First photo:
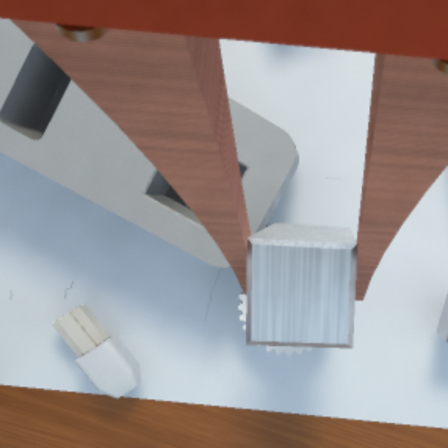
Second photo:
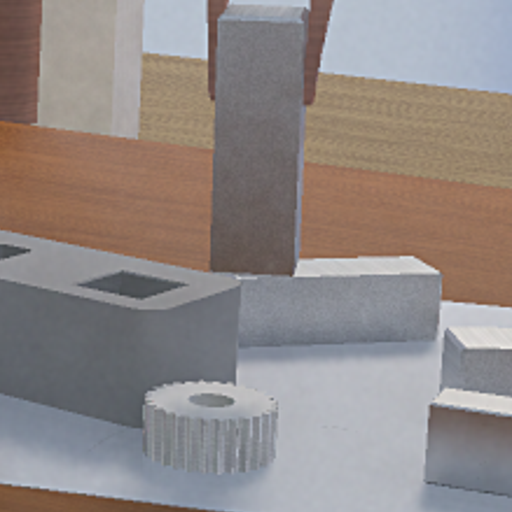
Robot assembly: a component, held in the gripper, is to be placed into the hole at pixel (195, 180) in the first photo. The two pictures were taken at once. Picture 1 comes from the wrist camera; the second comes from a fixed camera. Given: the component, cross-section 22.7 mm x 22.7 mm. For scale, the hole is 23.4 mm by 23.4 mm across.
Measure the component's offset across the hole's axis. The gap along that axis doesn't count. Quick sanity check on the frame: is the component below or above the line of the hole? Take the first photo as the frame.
Below
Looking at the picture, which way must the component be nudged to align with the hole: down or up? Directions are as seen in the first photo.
Up
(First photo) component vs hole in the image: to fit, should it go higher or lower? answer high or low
high
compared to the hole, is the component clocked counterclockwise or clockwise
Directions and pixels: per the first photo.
counterclockwise
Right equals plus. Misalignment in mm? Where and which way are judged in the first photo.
35.8 mm
